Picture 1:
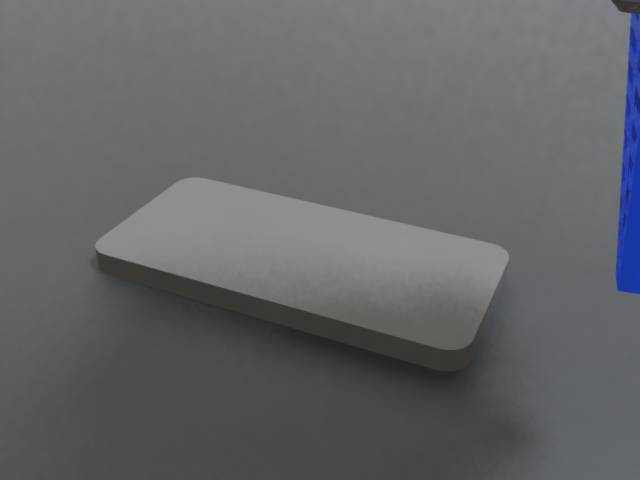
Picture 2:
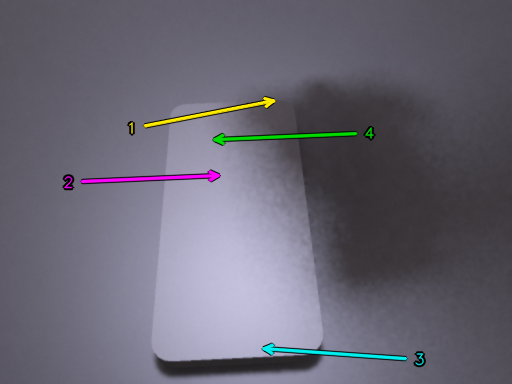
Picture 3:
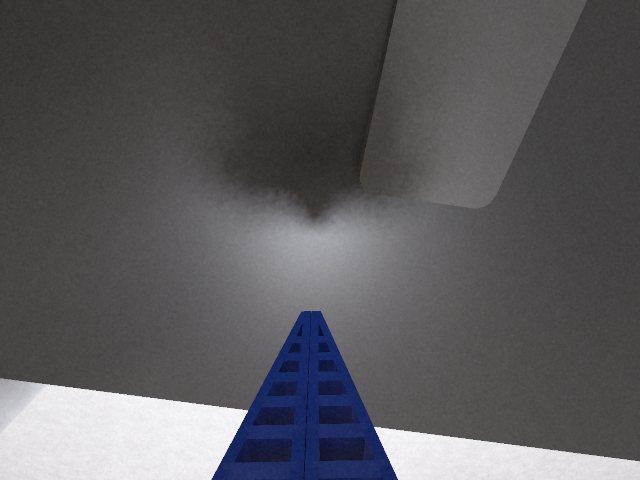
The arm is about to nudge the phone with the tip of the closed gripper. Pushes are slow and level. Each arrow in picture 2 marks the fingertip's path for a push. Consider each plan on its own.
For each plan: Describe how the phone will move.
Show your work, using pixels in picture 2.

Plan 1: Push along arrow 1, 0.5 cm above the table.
Center of mass: (235, 211)
Path: (145, 125) to (273, 100)
Looking along the push, its line passes 7.6 cm left of the center of mass.
Pushing on the left turns it clockwise.
Answer: It slides, and turns clockwise by about 35° (seen from above).

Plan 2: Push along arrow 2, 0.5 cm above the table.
Center of mass: (235, 211)
Path: (82, 181) to (218, 175)
Looking along the push, its line passes 2.5 cm left of the center of mass.
Pushing on the left turns it clockwise.
Answer: It slides, and turns clockwise by about 15° (seen from above).

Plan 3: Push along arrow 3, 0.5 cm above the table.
Center of mass: (235, 211)
Path: (405, 358) to (264, 348)
Looking along the push, its line passes 7.2 cm left of the center of mass.
Pushing on the left turns it clockwise.
Answer: It slides, and turns clockwise by about 15° (seen from above).
